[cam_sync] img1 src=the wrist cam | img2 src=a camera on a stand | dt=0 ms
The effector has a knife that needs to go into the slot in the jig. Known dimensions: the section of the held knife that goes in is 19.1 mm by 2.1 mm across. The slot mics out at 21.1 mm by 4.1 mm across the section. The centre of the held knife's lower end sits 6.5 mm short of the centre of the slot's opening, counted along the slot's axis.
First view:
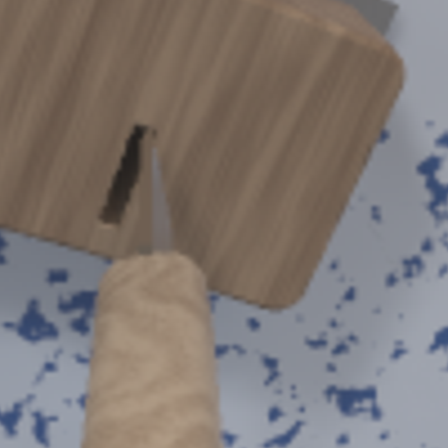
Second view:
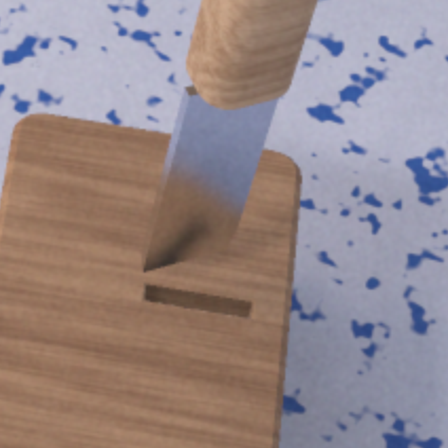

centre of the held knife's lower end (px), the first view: [157, 175]
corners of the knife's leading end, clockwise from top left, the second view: [140, 268], [224, 245], [226, 249], [143, 272]

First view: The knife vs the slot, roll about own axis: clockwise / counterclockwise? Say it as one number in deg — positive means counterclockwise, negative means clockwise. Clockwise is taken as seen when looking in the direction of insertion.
30

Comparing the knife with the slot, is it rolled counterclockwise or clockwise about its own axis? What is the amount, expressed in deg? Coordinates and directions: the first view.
counterclockwise, 30 deg
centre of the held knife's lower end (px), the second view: [183, 258]
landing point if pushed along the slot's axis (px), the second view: [179, 278]
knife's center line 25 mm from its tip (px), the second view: [205, 184]
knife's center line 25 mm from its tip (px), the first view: [157, 223]

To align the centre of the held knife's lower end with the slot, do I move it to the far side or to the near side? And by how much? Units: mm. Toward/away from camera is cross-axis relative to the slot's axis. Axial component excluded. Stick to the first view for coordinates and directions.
far side, 2.3 mm
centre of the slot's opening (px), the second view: [199, 299]
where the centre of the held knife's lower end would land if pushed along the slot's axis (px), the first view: [156, 164]
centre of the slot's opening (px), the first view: [126, 177]

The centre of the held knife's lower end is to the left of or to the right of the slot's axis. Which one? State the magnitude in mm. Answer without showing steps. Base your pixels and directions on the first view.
right, 5.8 mm

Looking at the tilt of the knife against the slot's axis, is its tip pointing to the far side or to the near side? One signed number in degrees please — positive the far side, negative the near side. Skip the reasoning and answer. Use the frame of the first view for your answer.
0
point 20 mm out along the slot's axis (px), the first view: [127, 213]

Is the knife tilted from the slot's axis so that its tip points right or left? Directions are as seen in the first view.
right

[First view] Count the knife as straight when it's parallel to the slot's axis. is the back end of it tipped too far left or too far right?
left
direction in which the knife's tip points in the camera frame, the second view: [-0.05, 0.58, 0.82]

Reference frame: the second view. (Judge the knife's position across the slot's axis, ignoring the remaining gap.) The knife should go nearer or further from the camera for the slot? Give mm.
Nearer, 3.9 mm.
